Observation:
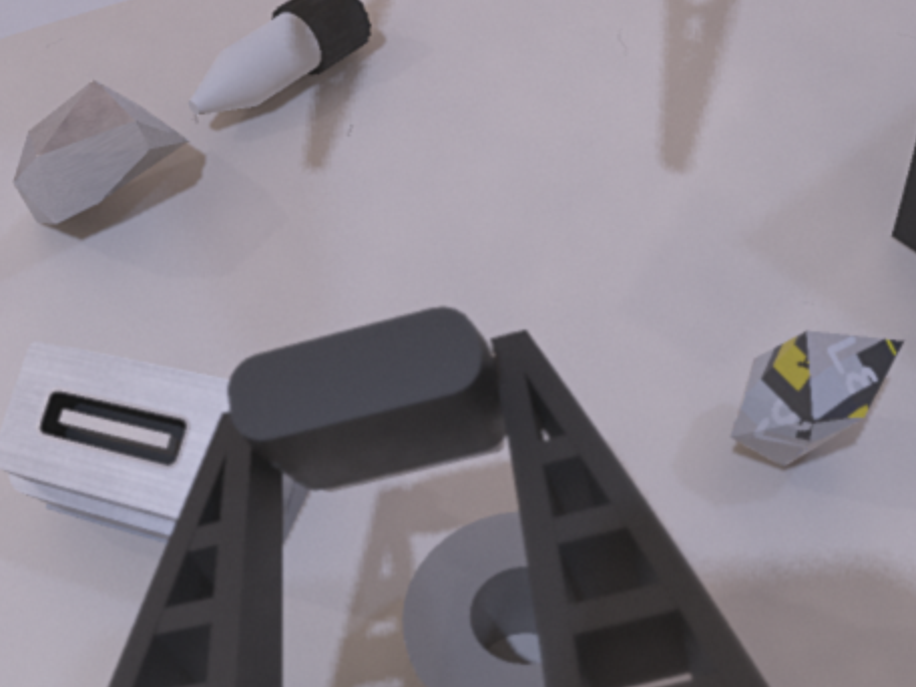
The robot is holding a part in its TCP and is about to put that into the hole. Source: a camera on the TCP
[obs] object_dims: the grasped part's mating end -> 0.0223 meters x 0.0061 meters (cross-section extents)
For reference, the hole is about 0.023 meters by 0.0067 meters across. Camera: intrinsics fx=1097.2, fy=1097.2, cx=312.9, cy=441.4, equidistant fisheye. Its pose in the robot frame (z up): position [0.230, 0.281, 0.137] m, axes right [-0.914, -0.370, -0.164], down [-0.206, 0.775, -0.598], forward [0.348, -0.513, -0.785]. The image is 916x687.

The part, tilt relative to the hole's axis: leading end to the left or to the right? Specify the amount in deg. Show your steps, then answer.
Leading end at x=408, y=448
20 mm back along its center line: x=372, y=401
If it were straight, that would be at x=366, y=399
The difference has a component of 6.5 px to the right
At about 9.71 px/mm, that's 6.5 / 9.71 = 0.7 mm
Its back end leans asin(0.7 / 20) = 2° that way, so its leading end points to the left
So: Left, 2 deg
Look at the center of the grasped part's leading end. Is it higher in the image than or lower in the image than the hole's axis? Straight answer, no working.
Lower
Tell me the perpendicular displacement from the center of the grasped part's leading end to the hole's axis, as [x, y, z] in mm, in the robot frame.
[44.1, 4.1, -1.7]
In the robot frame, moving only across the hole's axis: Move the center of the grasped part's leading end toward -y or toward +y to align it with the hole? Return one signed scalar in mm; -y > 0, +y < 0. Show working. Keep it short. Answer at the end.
Move to the right ≈ -43.5 mm, along [-0.96, -0.27, 0.11]
Move toward the bottom of the picture ≈ -8.5 mm, along [-0.29, 0.88, -0.37]
y: -43.5 × -0.27 + -8.5 × 0.88 = 4.3 mm
So: -4.3
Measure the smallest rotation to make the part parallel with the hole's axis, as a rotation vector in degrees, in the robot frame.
[0, 2, -1]
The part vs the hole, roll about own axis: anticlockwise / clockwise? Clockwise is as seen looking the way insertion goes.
Anticlockwise
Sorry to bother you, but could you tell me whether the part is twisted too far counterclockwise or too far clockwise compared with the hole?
Counterclockwise
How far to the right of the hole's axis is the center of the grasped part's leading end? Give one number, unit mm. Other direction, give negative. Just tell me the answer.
43.5
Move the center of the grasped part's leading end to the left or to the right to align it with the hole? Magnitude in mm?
Left, 43.5 mm
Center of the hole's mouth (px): x=110, y=426
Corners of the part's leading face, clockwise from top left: x=313, y=446, x=495, y=401, x=506, y=450, x=322, y=494
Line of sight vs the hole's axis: 32 deg
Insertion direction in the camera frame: [0.29, 0.25, 0.92]
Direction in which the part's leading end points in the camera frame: [0.26, 0.24, 0.93]
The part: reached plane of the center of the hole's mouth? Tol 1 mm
No
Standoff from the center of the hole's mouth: 7.8 mm
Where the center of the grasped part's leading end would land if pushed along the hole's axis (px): x=422, y=464
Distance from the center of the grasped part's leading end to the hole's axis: 44.3 mm
